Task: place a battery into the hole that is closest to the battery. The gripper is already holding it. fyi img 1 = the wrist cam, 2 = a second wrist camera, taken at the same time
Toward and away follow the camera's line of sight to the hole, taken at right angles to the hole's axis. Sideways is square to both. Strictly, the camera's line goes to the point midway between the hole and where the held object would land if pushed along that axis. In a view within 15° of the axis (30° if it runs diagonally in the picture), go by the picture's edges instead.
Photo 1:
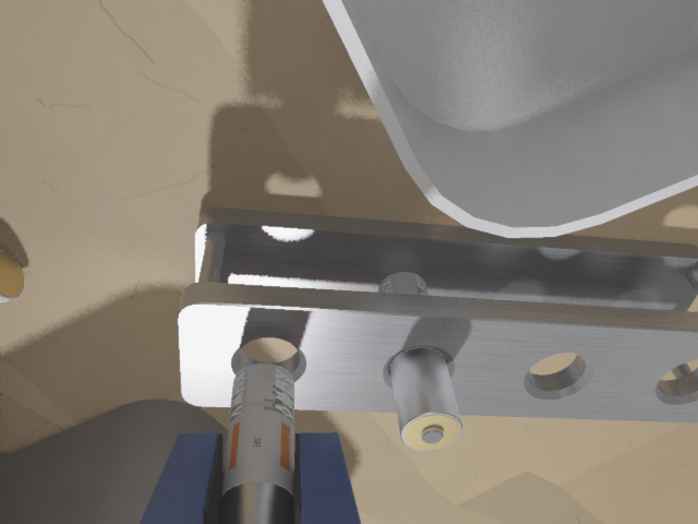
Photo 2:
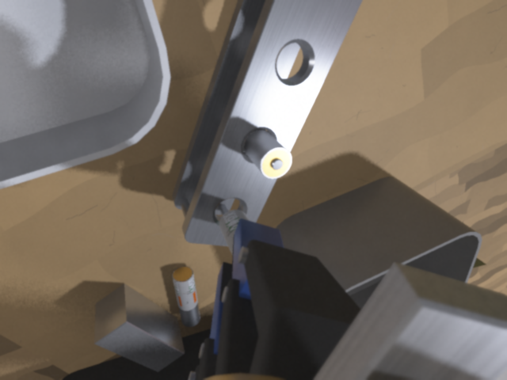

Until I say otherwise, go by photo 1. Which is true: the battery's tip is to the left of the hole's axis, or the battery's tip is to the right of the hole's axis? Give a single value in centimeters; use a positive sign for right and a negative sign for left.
-0.09
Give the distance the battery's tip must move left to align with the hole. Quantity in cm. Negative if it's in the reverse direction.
-0.09
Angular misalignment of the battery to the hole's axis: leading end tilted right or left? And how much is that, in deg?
0°
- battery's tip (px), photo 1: (264,382)
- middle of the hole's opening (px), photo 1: (268,364)
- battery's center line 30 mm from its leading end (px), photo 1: (257,501)
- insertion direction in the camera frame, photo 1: [-0.07, -0.62, 0.78]
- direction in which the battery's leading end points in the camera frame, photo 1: [-0.07, -0.62, 0.78]
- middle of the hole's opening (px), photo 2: (230,212)
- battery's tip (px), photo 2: (232,221)
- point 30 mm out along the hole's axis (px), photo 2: (251,252)
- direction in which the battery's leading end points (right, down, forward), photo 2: [-0.35, -0.52, 0.78]
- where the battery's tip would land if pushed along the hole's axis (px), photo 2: (229,214)
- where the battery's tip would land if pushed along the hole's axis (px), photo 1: (265,363)
